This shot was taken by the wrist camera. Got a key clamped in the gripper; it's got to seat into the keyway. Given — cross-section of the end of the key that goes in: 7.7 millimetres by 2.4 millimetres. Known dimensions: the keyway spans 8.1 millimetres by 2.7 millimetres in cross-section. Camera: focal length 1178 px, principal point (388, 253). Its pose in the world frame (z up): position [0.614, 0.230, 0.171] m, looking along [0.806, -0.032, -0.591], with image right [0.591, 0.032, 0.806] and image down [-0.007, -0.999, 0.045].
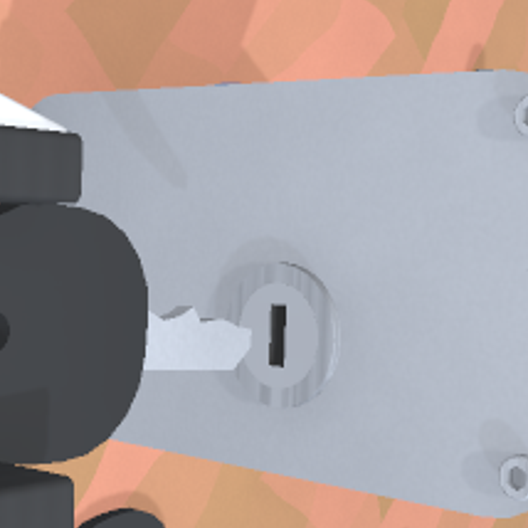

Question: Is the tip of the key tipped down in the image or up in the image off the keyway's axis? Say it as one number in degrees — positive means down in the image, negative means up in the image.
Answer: 3.7
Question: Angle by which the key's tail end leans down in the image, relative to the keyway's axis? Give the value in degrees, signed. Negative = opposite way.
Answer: -3.7
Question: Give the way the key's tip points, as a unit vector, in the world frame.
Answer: [0.99, -0.09, -0.07]
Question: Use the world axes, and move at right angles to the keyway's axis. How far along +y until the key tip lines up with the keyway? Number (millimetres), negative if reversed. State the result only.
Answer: 0
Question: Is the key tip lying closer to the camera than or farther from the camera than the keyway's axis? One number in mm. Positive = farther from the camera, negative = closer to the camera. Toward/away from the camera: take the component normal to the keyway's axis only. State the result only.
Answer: 0
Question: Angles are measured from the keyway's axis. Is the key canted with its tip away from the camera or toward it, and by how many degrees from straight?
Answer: Tip away from the camera, 4.5°
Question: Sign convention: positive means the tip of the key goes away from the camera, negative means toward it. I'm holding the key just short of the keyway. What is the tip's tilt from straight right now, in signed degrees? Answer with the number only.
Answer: 4.5
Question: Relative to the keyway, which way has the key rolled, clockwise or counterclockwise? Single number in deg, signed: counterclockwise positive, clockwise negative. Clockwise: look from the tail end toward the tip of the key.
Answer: 0.9
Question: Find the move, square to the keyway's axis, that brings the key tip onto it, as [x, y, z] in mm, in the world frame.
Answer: [0.0, 0.0, 0.0]
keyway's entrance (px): (277, 335)
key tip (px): (243, 338)
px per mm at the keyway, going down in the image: 7.7
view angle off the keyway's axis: 41.7°
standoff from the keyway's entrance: 6 mm
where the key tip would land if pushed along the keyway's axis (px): (277, 335)
